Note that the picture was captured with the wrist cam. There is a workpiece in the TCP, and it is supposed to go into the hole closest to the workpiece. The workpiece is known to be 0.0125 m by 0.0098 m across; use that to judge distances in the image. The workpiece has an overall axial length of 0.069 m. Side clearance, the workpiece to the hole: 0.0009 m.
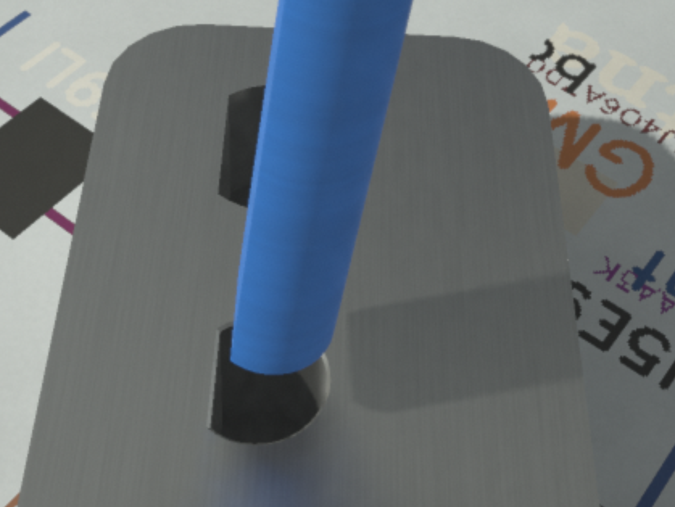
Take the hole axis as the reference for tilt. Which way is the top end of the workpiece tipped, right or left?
It's tipped right.

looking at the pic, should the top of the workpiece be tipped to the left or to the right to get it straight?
left

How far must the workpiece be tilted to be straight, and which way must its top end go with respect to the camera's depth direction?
3 degrees, top end toward the camera

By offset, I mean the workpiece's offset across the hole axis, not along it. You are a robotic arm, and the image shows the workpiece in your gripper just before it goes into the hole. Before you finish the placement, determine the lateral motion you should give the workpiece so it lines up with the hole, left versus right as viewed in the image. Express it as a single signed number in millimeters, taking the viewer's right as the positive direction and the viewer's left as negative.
-1.2 mm
